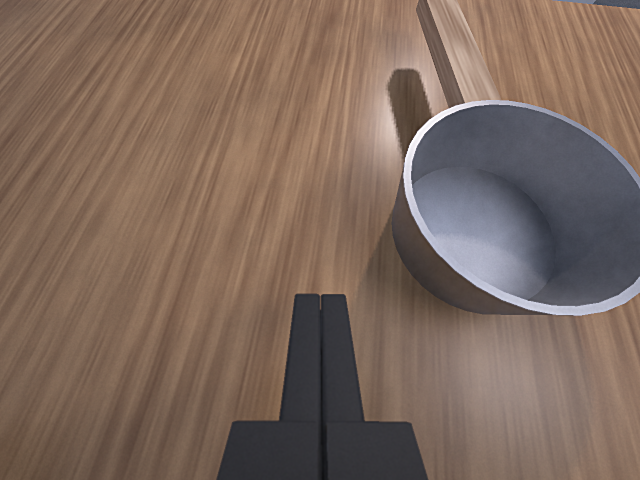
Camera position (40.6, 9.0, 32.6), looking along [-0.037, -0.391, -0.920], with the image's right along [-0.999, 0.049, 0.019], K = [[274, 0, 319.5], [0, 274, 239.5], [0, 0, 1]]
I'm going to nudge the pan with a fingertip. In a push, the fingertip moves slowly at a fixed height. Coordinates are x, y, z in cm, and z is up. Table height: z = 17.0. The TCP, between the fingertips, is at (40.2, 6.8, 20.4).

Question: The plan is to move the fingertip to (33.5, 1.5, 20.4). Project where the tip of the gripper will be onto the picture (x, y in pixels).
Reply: (442, 195)

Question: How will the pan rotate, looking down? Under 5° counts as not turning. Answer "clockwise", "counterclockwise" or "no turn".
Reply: clockwise

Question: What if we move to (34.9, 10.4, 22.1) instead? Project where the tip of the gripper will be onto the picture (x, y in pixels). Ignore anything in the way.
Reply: (484, 394)

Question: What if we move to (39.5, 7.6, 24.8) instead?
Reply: (350, 302)
